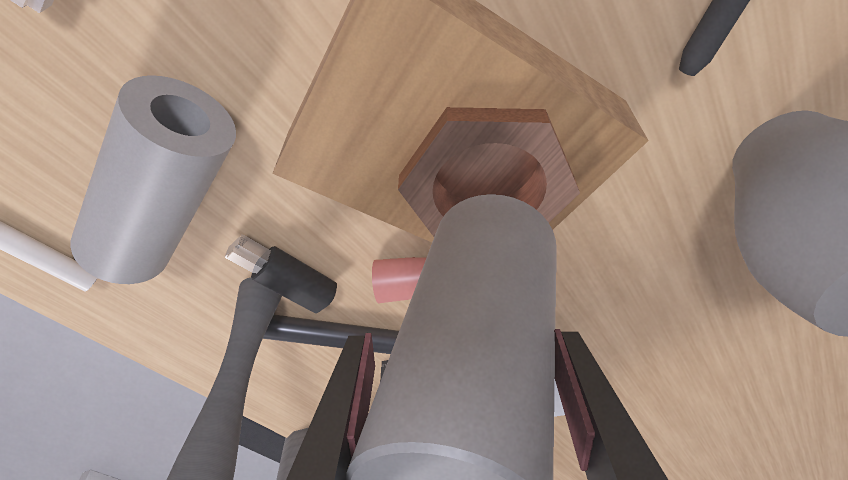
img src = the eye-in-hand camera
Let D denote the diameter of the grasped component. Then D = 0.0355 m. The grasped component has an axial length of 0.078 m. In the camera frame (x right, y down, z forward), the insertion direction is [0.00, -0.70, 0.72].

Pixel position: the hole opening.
[489, 191]
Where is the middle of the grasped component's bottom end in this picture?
[494, 247]
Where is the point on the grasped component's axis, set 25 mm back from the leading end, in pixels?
[483, 303]
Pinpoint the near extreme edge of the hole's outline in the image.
[483, 144]
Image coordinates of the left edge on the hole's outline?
[433, 199]
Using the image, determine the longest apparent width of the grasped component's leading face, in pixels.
121
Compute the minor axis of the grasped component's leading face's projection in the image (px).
97
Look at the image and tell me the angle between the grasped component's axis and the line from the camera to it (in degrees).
36
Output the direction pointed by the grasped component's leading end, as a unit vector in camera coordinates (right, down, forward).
[0.21, -0.56, 0.80]
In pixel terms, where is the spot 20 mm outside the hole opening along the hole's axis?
[495, 233]
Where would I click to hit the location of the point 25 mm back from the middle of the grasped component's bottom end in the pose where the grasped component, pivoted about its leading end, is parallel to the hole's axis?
[503, 316]
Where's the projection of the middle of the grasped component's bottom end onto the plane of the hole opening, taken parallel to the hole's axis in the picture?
[487, 193]
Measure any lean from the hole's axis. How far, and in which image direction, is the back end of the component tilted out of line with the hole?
10° to the left
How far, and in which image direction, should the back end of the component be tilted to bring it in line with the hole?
10° to the right
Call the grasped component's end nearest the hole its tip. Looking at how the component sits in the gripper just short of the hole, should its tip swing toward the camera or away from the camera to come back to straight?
Its tip should swing 12° toward the camera.
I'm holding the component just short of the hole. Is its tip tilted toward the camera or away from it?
Away from the camera.
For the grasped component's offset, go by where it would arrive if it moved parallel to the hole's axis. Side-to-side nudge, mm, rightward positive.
1 mm
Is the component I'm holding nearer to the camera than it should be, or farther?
It's farther than it should be.
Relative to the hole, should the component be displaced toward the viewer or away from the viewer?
Toward the viewer
